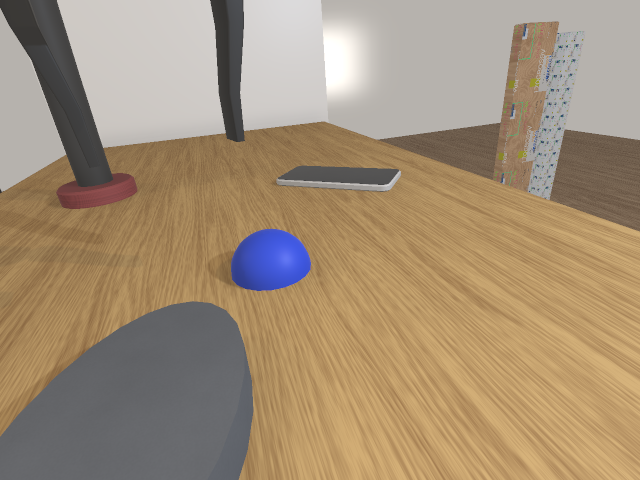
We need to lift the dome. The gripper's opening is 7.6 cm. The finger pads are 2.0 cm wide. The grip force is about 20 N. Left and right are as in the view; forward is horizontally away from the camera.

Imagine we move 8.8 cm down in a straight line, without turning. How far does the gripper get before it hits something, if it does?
About 6.6 cm
